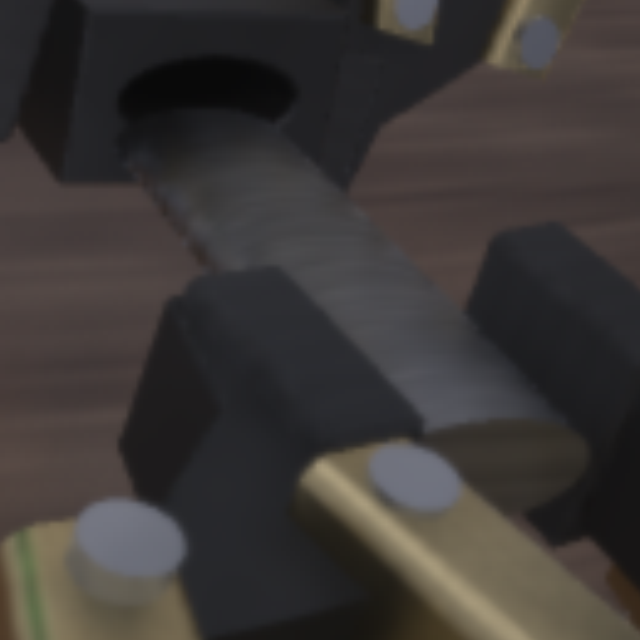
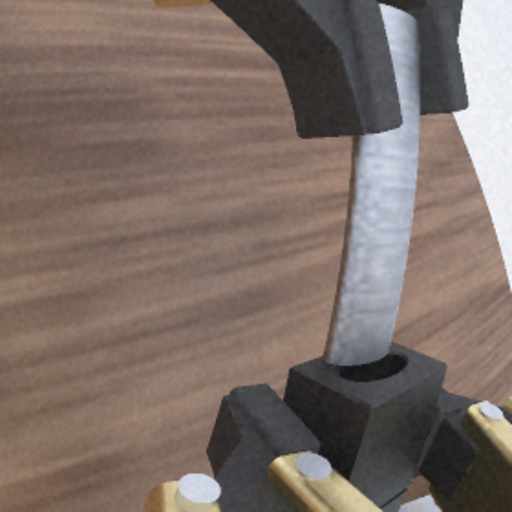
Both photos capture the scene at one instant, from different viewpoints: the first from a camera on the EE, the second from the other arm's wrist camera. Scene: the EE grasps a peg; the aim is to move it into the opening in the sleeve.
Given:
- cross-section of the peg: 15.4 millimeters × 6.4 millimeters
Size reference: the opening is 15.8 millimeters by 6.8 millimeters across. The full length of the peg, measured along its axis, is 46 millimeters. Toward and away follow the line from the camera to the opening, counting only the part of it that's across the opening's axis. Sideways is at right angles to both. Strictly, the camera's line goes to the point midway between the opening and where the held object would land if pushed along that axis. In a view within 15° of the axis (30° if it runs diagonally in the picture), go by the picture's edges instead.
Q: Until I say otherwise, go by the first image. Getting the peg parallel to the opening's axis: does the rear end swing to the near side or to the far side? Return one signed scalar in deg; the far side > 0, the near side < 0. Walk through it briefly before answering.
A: If it were straight, the peg would be seen about 33° from end-on
It's seen about 31° from end-on
Its rear end leans 33 - 31 = 2° to the near side, so its tip points to the far side
=> 2
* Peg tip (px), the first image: (203, 146)
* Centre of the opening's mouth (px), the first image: (210, 101)
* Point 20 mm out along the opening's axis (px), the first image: (321, 206)
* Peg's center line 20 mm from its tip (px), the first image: (301, 257)
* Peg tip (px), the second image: (357, 353)
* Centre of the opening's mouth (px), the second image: (375, 365)
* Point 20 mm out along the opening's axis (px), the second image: (399, 218)
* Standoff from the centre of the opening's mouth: 0.4 mm
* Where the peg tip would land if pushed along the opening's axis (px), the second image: (356, 356)
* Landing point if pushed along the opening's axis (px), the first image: (201, 144)
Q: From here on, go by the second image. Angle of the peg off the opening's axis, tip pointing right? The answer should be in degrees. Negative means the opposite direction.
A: -1
